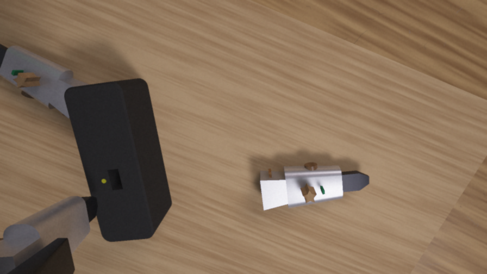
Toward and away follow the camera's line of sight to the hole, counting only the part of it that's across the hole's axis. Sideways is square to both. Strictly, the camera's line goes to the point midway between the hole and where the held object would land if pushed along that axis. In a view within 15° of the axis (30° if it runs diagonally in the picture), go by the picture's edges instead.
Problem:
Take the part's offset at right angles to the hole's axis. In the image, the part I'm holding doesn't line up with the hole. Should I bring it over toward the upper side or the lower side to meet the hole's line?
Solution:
upper
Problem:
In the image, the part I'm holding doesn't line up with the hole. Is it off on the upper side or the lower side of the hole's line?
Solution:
lower
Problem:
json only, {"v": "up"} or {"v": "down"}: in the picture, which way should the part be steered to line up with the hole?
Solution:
{"v": "up"}
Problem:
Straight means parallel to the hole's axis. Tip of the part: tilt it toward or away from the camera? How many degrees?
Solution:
Toward, 4°
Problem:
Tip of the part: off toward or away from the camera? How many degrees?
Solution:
Away, 4°
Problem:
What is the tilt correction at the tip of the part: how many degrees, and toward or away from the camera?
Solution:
4° toward the camera
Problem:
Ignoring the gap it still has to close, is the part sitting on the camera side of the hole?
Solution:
No
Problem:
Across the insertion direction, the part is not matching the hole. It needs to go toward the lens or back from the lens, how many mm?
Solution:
Toward the lens, 11.0 mm.
